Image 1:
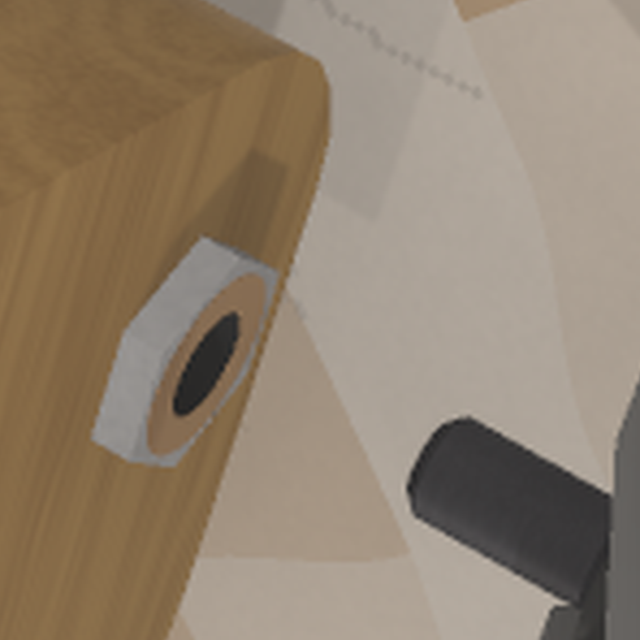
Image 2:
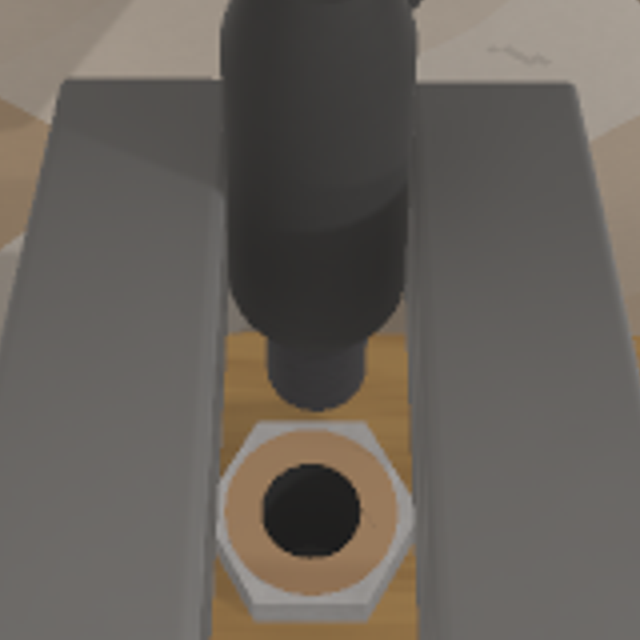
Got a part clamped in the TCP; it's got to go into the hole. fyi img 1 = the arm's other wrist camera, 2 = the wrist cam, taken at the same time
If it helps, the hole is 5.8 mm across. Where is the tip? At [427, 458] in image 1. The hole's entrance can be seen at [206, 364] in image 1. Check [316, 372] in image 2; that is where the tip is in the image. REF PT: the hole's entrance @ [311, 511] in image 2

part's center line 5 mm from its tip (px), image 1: [515, 507]
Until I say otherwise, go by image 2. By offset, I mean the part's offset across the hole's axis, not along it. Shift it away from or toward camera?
Toward
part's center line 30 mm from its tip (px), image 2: [318, 67]
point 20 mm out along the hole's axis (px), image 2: [311, 340]
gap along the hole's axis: 12 mm
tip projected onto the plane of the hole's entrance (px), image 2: [315, 467]
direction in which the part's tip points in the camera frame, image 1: [-0.86, -0.43, 0.27]
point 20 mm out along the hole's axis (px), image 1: [555, 562]
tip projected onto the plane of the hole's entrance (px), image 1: [233, 348]
